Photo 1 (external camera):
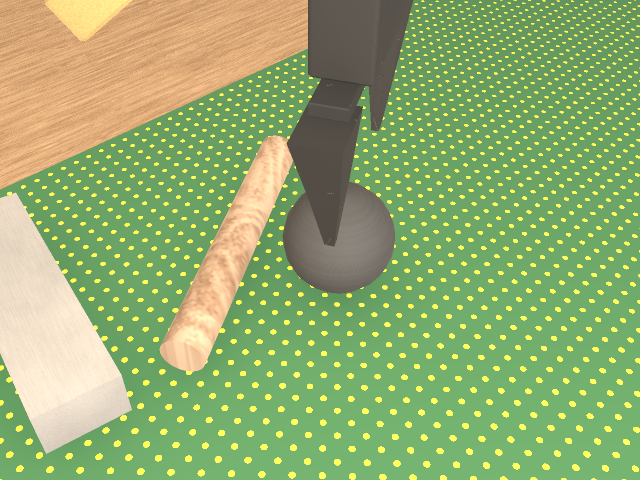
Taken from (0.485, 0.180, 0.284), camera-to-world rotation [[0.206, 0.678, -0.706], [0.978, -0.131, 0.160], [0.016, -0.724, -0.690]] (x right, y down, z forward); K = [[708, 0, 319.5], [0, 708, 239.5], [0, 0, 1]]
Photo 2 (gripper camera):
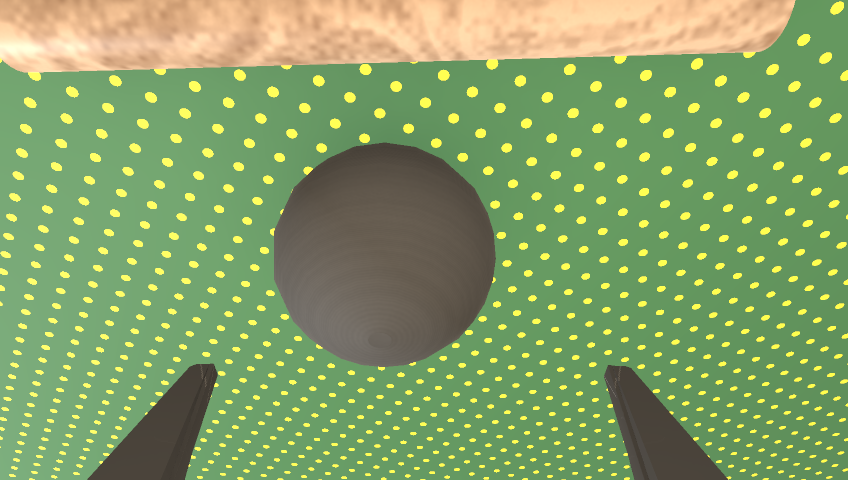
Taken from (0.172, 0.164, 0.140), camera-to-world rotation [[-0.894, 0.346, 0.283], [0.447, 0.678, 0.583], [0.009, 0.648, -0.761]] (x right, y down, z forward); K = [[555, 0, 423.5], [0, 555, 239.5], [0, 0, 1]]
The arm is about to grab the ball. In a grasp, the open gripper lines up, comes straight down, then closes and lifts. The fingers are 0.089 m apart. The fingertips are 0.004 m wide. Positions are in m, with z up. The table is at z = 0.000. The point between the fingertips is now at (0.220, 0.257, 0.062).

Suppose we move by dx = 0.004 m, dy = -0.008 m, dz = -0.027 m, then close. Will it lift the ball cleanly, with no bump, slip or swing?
Yes

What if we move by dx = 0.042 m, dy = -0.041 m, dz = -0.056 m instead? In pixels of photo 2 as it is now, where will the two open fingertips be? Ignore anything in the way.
(56, 166) and (371, 170)

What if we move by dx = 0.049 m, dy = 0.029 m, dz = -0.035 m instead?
(186, 369) and (455, 370)

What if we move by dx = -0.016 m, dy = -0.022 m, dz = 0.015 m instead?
(178, 343) and (680, 345)

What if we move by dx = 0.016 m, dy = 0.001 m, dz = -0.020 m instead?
(192, 324) and (529, 326)

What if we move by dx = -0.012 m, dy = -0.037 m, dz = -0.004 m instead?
(141, 227) and (614, 231)

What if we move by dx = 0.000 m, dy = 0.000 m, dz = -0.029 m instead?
(246, 278) and (577, 281)
